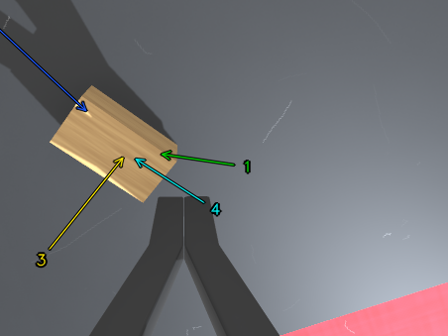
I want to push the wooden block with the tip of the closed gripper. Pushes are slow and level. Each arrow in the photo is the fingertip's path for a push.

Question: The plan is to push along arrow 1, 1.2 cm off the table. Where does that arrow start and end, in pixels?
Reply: From (233, 164) to (162, 154)

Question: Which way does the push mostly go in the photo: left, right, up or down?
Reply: left

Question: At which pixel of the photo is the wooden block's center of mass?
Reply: (117, 143)

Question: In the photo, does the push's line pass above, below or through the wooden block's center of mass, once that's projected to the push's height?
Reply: Through it

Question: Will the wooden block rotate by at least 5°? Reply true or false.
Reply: false
